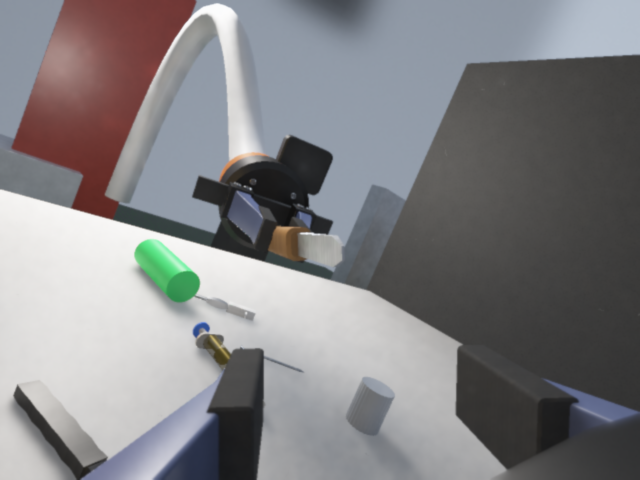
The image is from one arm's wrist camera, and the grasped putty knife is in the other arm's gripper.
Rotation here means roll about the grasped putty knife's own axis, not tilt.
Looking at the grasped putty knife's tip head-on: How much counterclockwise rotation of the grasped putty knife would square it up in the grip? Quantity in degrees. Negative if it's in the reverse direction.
-19.4
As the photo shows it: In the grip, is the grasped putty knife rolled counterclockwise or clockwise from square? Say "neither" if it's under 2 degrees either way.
counterclockwise
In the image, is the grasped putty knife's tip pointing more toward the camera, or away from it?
toward
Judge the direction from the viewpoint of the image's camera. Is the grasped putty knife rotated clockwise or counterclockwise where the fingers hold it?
counterclockwise
